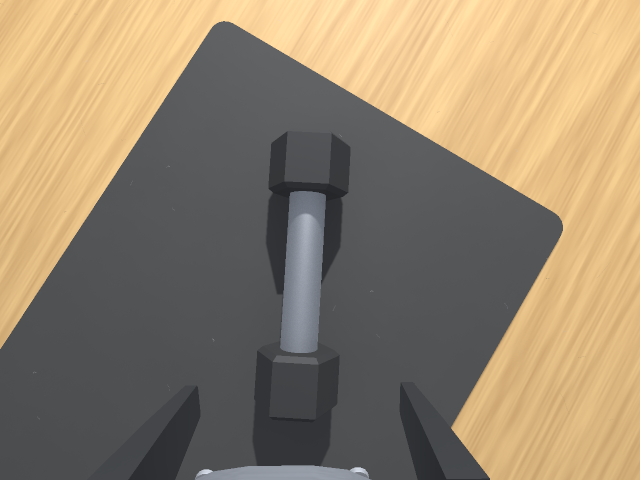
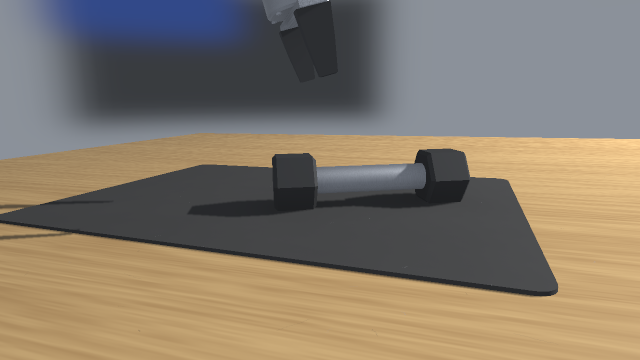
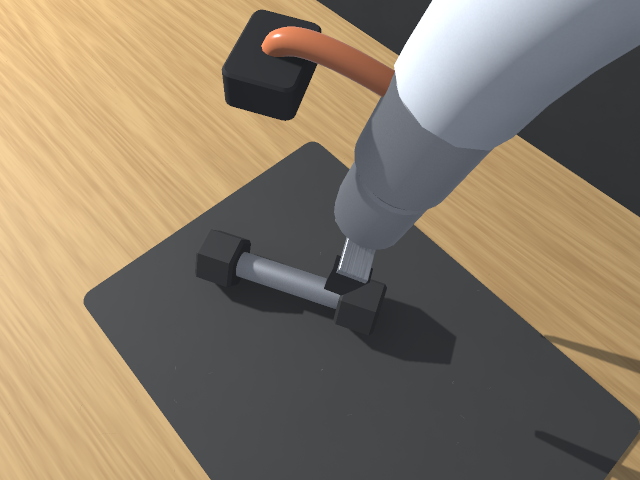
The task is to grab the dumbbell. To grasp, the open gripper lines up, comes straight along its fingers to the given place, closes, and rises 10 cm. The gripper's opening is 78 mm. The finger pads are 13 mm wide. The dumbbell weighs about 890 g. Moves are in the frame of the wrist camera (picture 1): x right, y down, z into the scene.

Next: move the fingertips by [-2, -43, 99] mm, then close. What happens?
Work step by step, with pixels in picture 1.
Open fingertips: [247, 269] and [362, 267]
Their height above the table: 15 mm
Way in: clear.
The fingers overlap it by 22 mm from their tips.
Width at the pads: 24 mm
Once gripped, the pads press on it head-on.
Weight: about 890 g
Center of mass: [303, 270]
The pads can hold that.
Answer: It's held firmly, and lifts cleanly.
